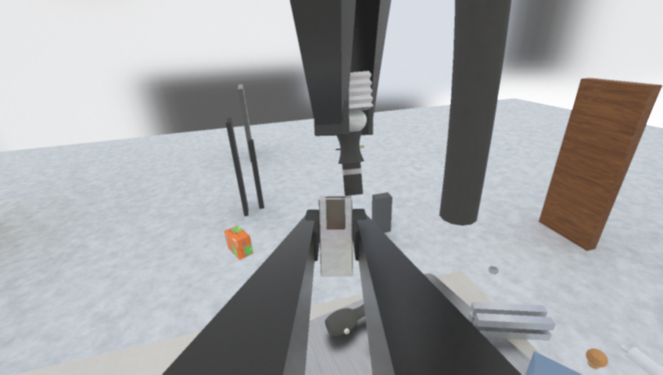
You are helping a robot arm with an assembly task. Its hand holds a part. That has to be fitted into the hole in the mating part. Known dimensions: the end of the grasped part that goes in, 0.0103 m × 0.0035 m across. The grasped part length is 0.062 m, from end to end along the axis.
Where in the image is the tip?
(353, 194)

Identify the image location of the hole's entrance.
(335, 197)

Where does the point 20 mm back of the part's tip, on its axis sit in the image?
(350, 158)

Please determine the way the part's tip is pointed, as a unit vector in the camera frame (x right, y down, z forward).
[0.09, 0.98, 0.16]

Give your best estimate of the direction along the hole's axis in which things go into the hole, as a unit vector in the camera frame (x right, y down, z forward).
[0.02, 0.99, 0.16]

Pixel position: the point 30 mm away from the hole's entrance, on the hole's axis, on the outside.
(334, 141)

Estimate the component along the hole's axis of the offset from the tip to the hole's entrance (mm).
1.1

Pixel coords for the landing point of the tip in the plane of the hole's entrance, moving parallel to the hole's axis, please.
(353, 196)

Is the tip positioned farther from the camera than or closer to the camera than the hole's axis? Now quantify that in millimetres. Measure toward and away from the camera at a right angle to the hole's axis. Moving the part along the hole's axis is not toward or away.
Unclear from this view: probably between 1.0 mm closer and 11.0 mm farther. I'd look again from closer, or from another side.

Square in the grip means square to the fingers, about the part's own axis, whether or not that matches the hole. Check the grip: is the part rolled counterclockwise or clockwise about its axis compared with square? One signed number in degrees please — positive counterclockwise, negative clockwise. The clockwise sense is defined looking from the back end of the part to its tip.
+32

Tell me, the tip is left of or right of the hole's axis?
Right

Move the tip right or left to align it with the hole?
Left

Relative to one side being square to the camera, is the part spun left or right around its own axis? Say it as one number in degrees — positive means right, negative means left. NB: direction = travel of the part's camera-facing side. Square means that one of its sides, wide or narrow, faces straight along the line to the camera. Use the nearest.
+8
